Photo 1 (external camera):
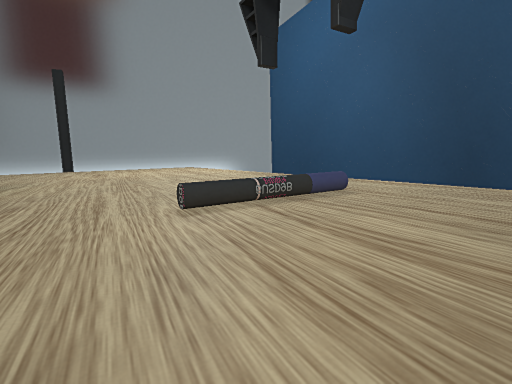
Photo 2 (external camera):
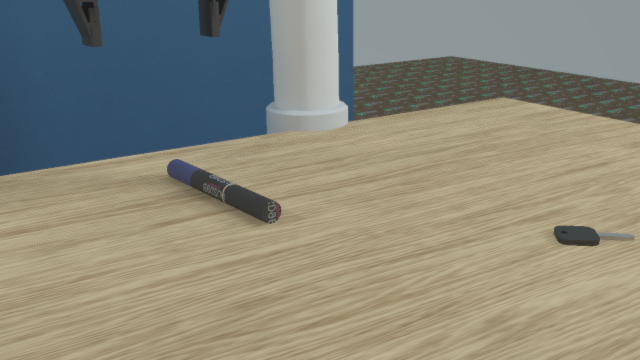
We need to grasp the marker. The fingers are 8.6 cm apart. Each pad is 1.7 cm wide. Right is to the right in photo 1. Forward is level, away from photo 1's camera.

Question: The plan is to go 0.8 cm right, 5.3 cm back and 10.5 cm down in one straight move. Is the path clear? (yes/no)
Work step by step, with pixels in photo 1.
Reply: Path of the gripper's tip: [299, 51] to [324, 182]
Height above the table: 11.6 cm to 1.1 cm
Nothing is in the way.
Answer: yes
